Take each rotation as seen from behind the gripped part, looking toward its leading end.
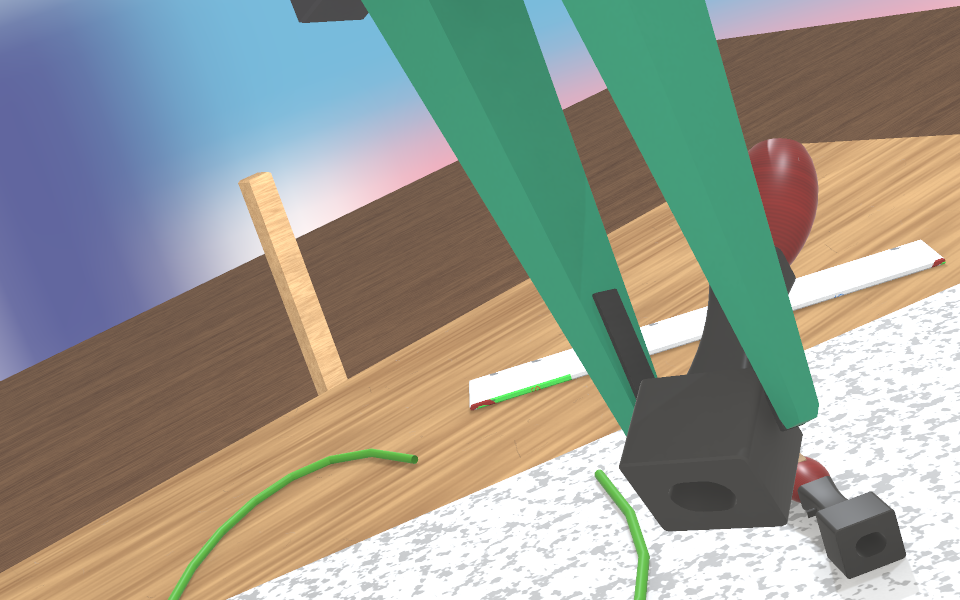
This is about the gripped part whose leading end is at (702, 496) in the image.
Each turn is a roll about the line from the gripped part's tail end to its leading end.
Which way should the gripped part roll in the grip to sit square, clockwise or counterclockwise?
Clockwise
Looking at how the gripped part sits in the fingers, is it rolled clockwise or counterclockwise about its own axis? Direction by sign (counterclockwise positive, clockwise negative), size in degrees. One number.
28
